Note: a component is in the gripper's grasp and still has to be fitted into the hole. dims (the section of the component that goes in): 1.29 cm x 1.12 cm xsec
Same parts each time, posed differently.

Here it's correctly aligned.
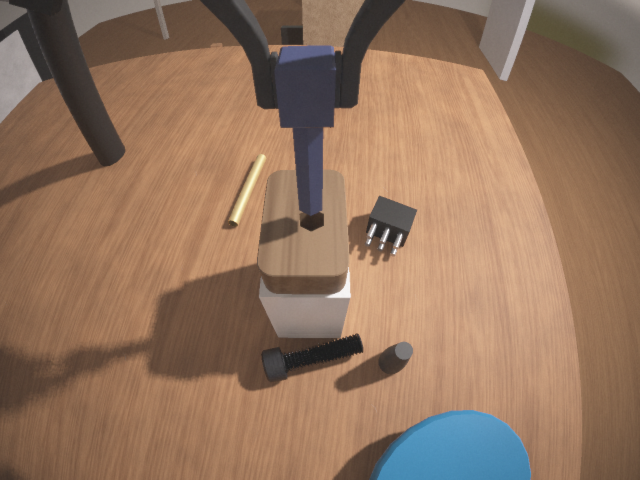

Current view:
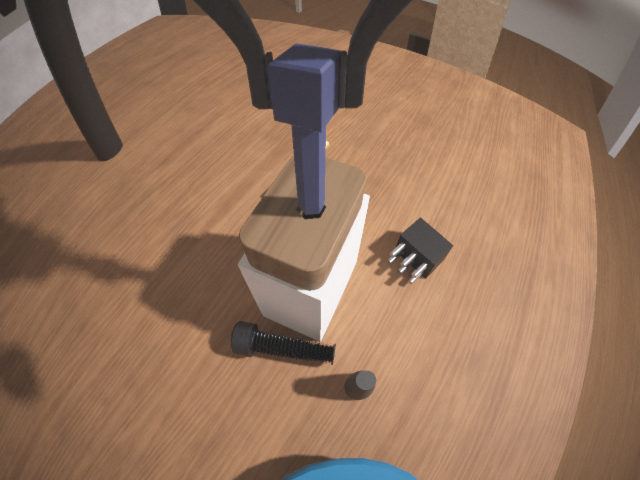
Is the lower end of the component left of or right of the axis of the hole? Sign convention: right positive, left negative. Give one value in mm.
0.2
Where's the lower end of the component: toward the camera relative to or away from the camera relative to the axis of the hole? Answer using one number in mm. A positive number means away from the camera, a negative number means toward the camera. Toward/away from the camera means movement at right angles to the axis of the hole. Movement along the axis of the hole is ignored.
0.1
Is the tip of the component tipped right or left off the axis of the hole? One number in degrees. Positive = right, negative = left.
0
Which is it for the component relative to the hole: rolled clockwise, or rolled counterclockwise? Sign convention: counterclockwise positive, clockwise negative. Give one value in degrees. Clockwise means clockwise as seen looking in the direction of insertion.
0
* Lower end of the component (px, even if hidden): [311, 205]
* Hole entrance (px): [311, 208]

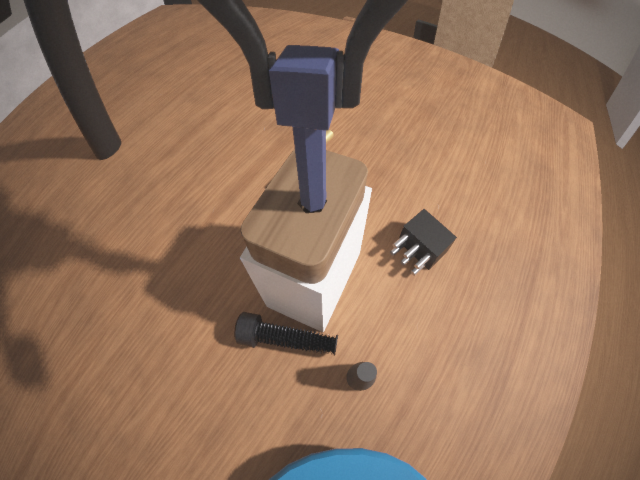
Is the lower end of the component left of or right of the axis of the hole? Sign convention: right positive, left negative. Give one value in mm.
0.8
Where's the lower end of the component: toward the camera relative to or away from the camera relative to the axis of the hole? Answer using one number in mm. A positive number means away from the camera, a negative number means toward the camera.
-0.3
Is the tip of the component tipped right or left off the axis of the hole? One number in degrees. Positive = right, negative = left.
0
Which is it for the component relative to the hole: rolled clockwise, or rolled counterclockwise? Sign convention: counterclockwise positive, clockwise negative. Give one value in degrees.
12
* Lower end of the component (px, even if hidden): [313, 201]
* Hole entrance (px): [312, 202]

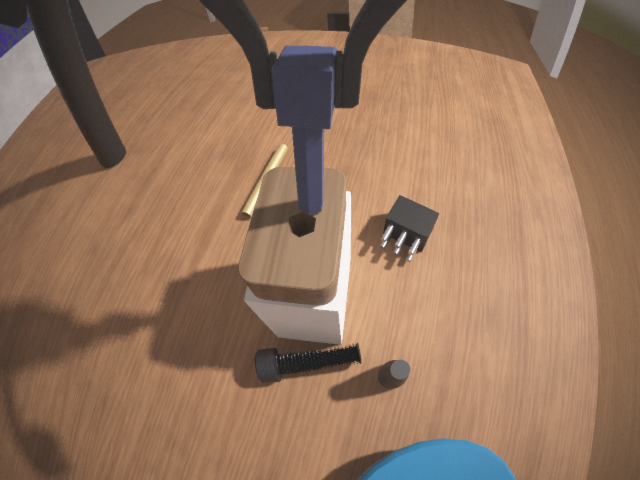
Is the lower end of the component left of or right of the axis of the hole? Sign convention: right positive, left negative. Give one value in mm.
6.2
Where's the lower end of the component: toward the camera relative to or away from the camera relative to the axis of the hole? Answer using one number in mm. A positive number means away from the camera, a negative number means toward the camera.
8.5
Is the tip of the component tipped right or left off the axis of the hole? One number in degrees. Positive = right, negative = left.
-5
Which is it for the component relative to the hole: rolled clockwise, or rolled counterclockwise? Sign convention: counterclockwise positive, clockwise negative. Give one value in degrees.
0
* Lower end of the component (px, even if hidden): [311, 205]
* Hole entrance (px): [301, 224]

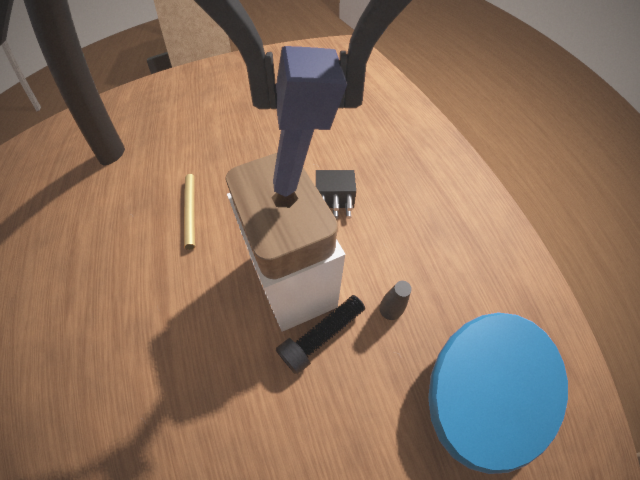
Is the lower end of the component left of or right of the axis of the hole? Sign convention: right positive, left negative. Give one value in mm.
0.6
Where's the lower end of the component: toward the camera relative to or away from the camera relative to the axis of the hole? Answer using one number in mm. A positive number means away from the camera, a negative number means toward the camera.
-2.1
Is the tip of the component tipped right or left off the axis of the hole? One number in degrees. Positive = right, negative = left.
-10
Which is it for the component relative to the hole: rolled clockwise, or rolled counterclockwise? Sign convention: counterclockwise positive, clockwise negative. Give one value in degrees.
-15
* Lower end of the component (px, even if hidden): [284, 186]
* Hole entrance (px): [284, 198]

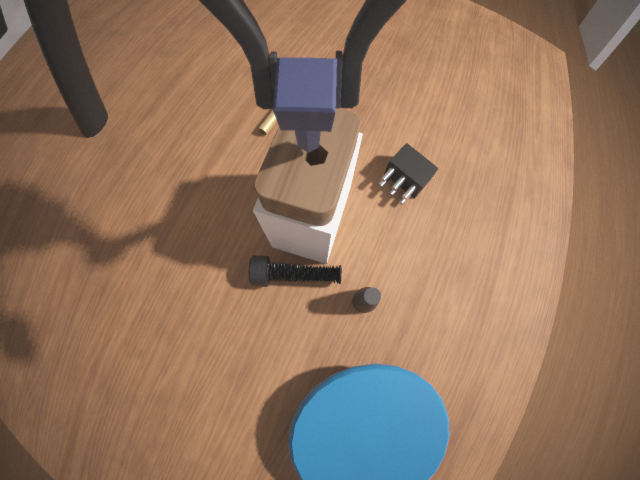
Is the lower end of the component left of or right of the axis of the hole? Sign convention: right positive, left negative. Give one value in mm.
-3.3
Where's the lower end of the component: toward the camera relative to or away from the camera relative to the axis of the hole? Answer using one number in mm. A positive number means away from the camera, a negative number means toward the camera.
3.6
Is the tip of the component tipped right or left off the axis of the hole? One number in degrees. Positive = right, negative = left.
0
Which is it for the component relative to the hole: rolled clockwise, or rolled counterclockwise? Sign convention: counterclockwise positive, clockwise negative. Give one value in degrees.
16
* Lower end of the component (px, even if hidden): [308, 141]
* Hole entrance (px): [315, 154]

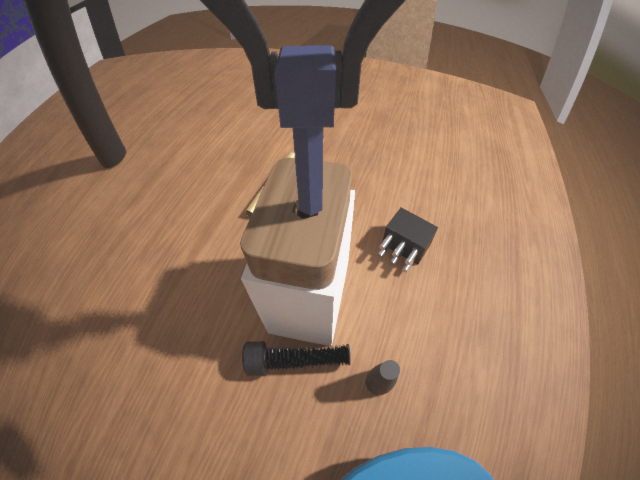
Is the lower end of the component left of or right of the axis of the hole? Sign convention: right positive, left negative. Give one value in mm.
2.2
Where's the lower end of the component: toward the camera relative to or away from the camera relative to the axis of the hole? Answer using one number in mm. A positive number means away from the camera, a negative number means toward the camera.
-0.8
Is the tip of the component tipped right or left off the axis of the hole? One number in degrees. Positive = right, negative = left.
-1
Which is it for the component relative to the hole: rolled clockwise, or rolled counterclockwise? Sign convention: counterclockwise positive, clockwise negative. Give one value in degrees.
12
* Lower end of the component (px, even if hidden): [310, 205]
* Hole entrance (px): [306, 207]
